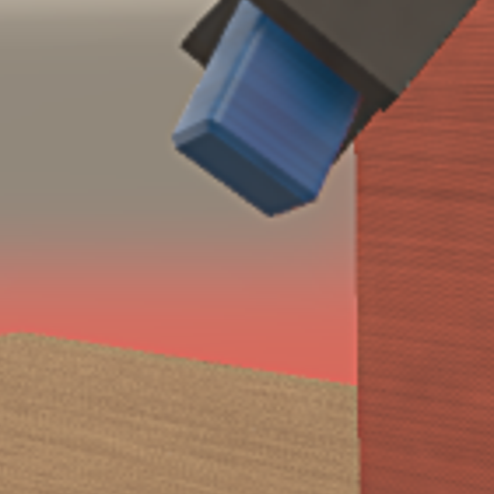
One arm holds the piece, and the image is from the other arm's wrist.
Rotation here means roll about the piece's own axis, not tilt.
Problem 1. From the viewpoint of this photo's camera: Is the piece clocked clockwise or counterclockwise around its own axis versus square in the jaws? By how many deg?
Clockwise, 14 degrees
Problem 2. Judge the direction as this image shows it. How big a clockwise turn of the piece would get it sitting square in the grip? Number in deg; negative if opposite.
-14
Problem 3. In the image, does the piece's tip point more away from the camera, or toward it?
Toward
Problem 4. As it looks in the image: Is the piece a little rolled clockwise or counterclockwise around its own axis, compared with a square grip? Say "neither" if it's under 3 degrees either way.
Clockwise
